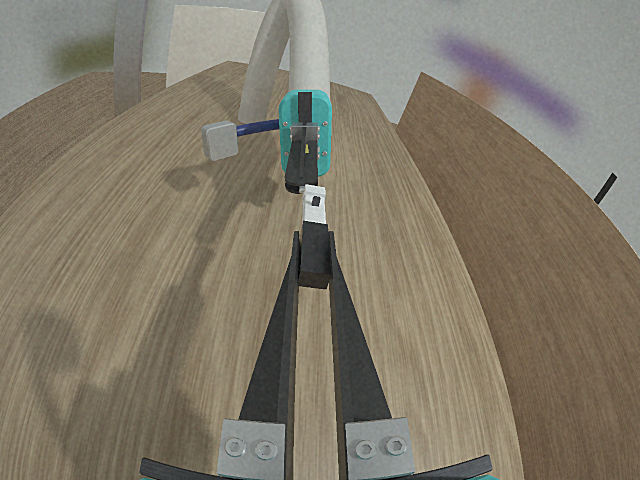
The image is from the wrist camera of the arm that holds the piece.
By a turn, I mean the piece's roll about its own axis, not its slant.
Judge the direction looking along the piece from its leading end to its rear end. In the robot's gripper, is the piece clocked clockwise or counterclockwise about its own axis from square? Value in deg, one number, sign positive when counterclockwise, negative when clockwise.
+10.9
